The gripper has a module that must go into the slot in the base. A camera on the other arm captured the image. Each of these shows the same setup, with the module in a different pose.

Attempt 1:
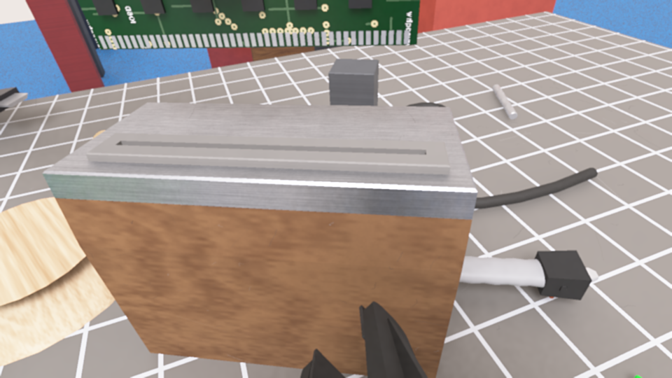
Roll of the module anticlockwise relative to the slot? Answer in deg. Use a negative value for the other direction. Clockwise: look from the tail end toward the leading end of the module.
0

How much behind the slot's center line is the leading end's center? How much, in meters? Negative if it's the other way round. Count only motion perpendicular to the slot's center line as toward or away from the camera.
0.0112

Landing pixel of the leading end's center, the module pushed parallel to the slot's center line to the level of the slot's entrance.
(262, 131)

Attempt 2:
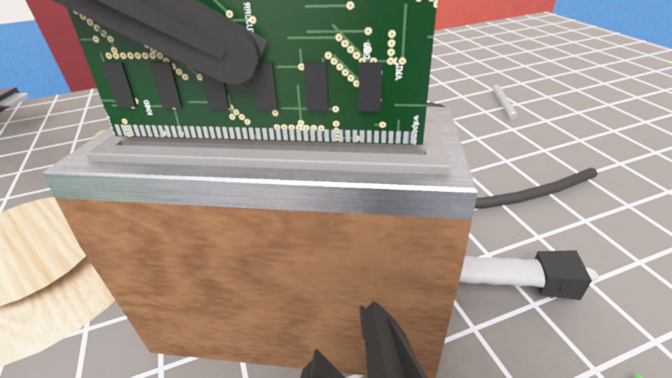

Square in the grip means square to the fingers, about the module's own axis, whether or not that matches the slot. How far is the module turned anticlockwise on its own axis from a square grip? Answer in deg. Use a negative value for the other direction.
-7

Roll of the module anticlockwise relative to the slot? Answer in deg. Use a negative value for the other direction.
0

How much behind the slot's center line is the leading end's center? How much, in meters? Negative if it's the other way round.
0.0003

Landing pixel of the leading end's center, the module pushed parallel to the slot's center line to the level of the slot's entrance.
(262, 147)

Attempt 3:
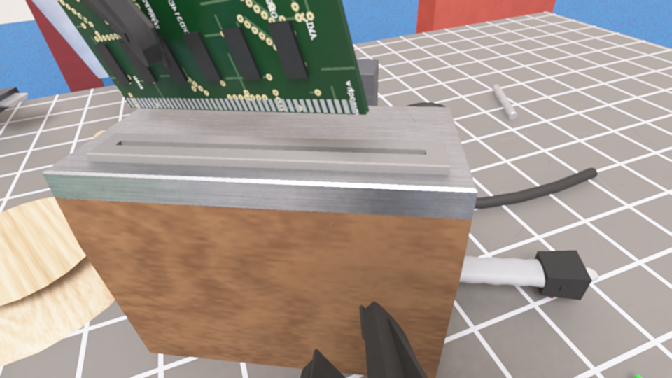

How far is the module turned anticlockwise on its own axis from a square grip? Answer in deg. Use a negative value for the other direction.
23

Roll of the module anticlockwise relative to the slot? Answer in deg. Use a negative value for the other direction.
-22

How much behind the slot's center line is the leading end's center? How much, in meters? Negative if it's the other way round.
0.0059

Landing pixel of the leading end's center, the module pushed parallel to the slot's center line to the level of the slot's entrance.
(231, 143)

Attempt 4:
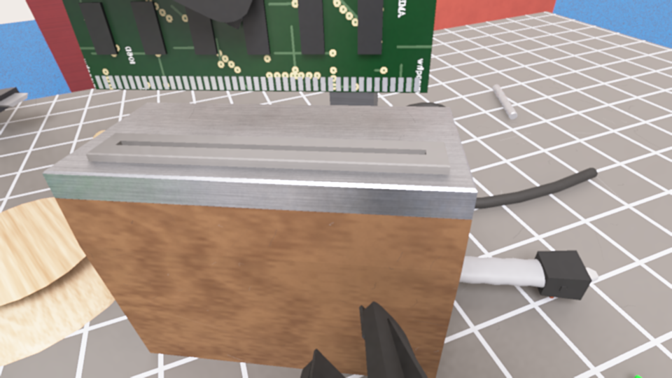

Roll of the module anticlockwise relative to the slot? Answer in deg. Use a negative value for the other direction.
0

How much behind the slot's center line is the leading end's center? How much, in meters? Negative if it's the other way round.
0.0000

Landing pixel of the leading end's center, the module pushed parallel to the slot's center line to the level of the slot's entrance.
(261, 147)

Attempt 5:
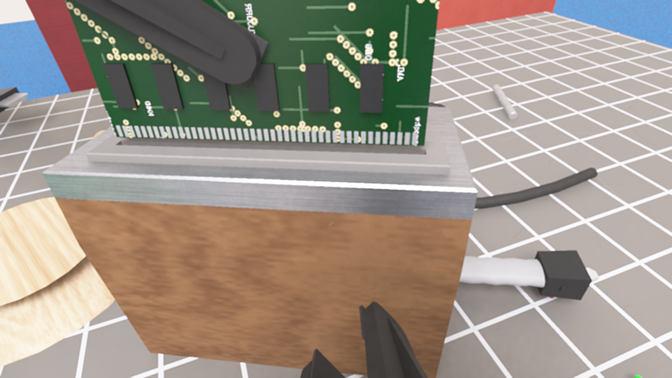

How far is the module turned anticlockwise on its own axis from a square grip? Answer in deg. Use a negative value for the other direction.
0

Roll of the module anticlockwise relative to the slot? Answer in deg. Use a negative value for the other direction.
0

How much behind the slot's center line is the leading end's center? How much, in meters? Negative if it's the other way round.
0.0000

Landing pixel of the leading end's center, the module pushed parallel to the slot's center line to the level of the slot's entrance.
(263, 147)

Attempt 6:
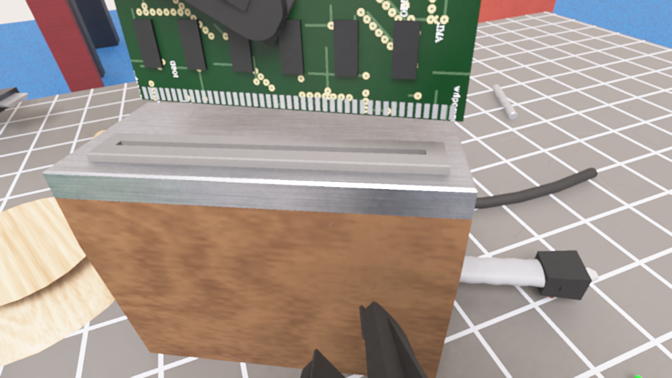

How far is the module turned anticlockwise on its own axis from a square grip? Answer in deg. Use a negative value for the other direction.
-5

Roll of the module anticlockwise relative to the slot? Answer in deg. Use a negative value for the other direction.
-8

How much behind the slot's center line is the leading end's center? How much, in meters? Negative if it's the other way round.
-0.0038

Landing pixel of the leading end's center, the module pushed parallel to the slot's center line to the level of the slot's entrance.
(290, 150)

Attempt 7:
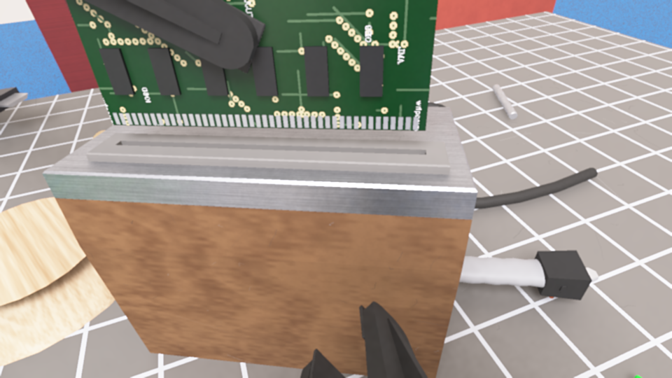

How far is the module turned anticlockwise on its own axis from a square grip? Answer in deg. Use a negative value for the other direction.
0

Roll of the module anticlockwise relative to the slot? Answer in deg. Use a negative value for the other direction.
0

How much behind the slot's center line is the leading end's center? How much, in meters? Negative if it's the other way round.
0.0006

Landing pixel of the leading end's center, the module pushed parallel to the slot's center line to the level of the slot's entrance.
(264, 146)

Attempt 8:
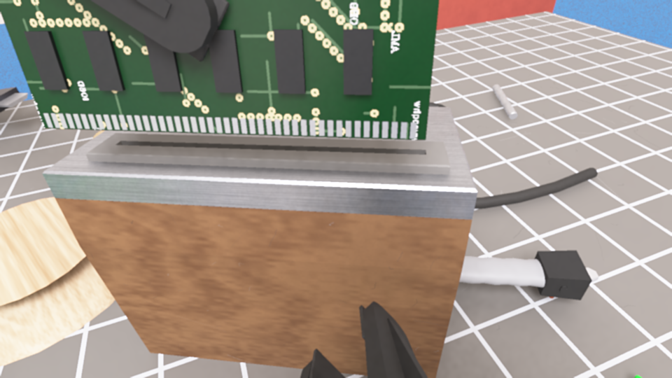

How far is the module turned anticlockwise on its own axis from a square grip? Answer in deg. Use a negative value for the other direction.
0

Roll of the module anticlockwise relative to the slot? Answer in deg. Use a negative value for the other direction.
0

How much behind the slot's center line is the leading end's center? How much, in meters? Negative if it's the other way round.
-0.0178

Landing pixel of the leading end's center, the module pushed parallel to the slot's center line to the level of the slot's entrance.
(233, 182)
